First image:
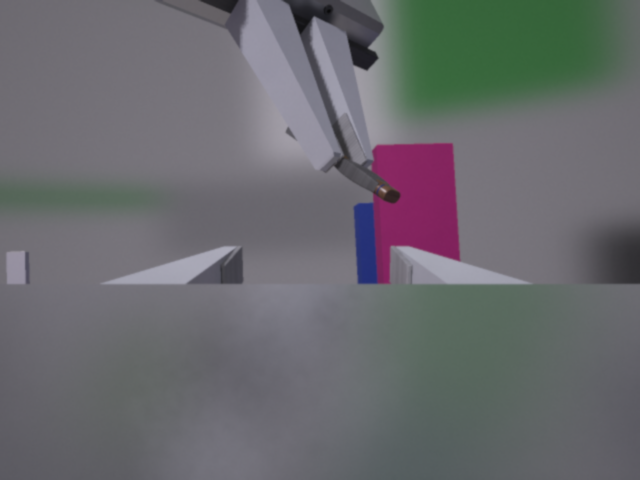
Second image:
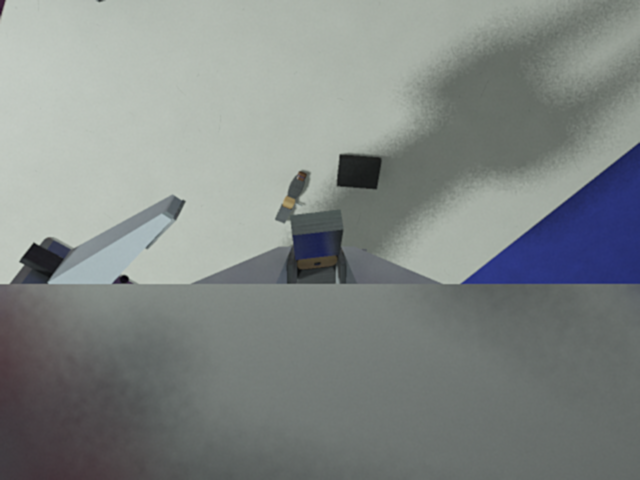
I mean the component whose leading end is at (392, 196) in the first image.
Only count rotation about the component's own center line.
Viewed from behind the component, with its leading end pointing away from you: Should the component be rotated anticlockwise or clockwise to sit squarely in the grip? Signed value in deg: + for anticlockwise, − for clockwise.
-7
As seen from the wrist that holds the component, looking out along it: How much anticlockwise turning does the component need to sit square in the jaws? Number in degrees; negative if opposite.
-7
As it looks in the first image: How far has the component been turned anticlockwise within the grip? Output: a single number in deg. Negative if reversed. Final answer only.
-7
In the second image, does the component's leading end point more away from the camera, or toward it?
Away
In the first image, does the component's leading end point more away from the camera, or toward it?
Toward
